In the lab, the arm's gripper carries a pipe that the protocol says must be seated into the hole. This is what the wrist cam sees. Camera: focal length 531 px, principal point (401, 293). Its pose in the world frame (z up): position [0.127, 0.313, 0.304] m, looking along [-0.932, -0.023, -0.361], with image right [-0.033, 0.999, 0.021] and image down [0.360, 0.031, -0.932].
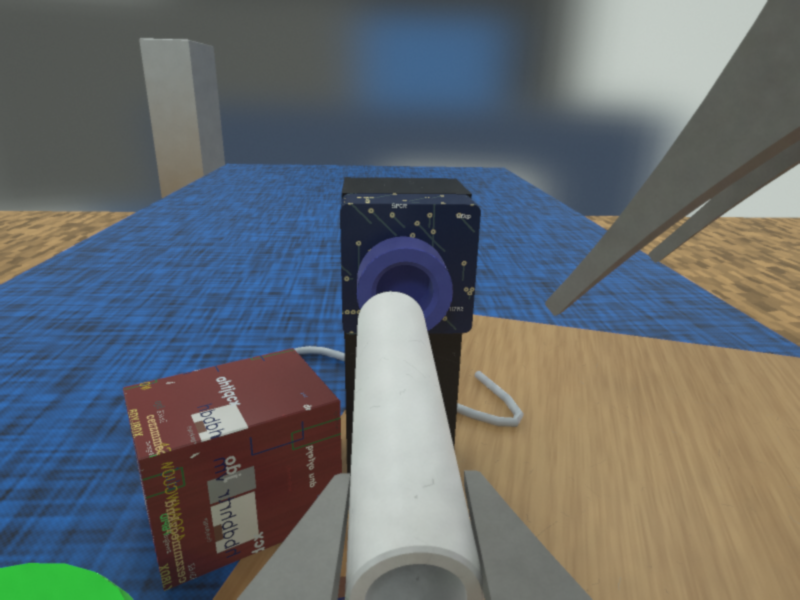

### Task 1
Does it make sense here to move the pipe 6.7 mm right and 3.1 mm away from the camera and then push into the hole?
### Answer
Yes. It's already straight, so go ahead.
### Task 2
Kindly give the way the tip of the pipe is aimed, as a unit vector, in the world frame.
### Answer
[-1.00, -0.09, 0.02]
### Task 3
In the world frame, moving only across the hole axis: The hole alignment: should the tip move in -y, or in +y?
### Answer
+y
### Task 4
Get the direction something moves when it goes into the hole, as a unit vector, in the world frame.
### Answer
[-1.00, -0.10, 0.00]
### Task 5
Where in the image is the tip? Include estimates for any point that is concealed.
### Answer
(391, 322)
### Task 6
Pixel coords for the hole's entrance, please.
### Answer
(405, 294)
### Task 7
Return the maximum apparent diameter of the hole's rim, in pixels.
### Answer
58 px
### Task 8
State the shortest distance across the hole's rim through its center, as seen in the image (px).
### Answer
53 px
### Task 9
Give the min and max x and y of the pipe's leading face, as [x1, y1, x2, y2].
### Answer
[358, 291, 423, 351]
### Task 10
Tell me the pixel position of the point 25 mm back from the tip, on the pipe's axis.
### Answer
(394, 359)
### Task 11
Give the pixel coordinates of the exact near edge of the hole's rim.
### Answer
(400, 266)
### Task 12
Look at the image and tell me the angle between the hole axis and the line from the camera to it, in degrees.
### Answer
22 degrees
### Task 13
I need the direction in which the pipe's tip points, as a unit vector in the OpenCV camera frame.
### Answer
[-0.06, -0.38, 0.92]
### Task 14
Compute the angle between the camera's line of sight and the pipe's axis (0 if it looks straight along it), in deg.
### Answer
26 degrees
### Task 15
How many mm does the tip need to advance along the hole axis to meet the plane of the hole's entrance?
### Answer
31.3 mm
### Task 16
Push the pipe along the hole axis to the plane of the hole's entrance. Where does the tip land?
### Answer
(387, 289)
